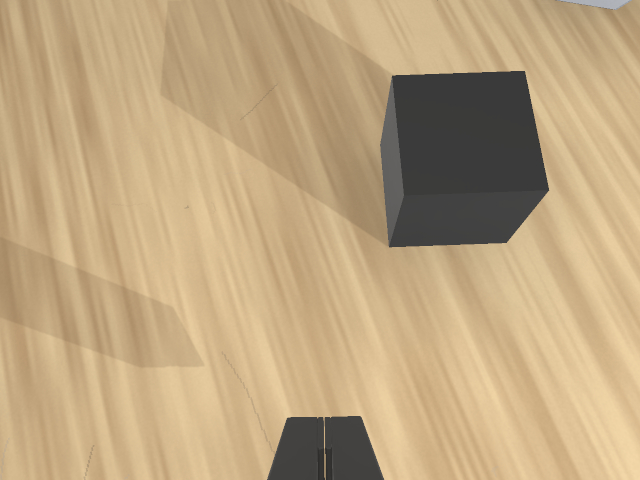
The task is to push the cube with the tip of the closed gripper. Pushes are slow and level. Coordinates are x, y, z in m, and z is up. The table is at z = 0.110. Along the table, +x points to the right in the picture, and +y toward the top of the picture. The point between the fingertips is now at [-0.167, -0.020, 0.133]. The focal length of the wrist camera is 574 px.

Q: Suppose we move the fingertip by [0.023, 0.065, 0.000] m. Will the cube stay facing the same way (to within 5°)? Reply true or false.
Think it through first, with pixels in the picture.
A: The push goes from [324, 440] to [411, 179].
In the picture, it goes mostly up.
The center of mass is at [452, 164]. Projected to the push's height, it's at [456, 154].
The push's line passes left of the center of mass.
Pushing up, left of the center of mass, turns it clockwise.
Answer: false
